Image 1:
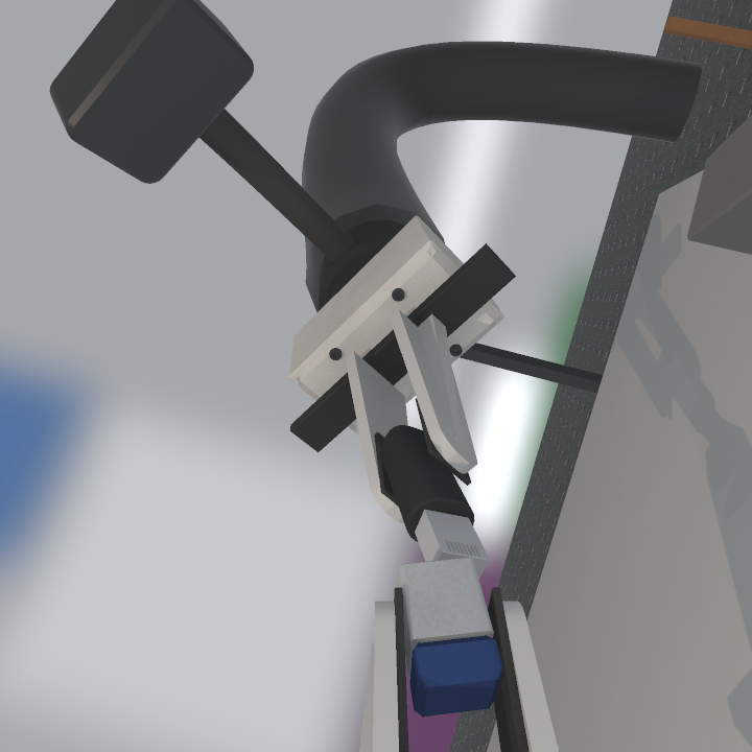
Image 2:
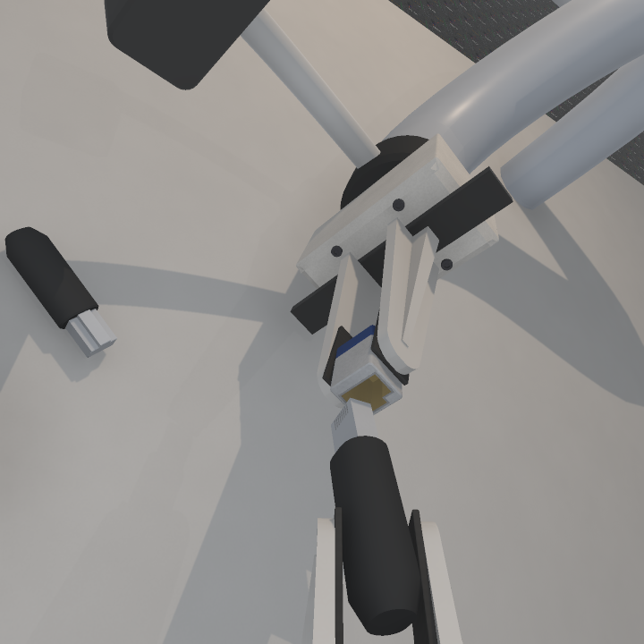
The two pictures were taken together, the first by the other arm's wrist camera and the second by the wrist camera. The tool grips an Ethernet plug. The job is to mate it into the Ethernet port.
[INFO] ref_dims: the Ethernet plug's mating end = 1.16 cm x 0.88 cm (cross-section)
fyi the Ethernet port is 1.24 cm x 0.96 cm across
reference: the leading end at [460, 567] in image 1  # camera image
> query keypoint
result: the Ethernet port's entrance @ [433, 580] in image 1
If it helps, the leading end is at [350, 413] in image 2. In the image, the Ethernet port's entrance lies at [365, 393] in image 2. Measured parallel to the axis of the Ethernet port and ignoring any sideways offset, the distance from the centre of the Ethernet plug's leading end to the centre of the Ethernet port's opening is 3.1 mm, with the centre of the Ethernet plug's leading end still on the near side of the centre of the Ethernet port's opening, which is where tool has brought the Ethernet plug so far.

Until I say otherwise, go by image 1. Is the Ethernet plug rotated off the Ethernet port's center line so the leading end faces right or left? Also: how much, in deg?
Right, 6°

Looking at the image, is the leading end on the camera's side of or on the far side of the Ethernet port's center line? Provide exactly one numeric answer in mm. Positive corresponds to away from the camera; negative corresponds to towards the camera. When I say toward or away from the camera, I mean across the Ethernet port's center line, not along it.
+2.4

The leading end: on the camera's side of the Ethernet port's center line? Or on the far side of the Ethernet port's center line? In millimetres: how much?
Far side, 2.4 mm

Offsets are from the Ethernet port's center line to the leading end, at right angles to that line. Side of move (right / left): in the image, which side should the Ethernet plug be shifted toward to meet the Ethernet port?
Left

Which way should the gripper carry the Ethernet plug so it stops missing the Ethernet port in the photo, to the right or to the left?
It should carry it to the left.

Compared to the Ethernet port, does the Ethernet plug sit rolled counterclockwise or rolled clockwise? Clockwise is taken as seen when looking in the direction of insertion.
Counterclockwise

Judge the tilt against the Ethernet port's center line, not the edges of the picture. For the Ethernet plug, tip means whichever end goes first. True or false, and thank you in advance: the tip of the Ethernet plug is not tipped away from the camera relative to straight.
True

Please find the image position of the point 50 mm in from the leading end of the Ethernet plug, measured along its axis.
[408, 449]

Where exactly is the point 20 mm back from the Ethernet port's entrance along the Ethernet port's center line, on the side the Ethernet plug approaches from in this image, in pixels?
[417, 505]

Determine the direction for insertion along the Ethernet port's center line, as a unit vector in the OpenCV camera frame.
[0.11, 0.62, -0.78]

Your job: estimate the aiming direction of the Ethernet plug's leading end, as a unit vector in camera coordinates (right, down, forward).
[0.17, 0.40, -0.90]

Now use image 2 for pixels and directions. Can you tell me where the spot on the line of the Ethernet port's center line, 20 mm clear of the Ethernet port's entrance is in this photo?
[362, 441]

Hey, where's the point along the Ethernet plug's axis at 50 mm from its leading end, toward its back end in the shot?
[384, 591]

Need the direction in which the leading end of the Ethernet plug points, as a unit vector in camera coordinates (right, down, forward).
[-0.10, -0.59, 0.80]

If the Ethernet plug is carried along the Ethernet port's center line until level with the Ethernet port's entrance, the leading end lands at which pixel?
[351, 407]

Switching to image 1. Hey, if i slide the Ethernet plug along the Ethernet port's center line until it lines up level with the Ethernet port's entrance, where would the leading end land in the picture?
[463, 580]

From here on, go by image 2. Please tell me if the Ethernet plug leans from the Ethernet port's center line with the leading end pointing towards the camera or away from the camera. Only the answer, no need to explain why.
Towards

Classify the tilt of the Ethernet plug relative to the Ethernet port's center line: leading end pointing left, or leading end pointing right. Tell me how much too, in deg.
Left, 13°

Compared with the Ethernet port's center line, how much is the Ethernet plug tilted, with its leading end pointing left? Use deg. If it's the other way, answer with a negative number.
+13

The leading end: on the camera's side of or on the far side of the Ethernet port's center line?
Far side

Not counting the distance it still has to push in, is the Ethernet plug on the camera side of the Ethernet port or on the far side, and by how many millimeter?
On the far side, 5.2 mm.
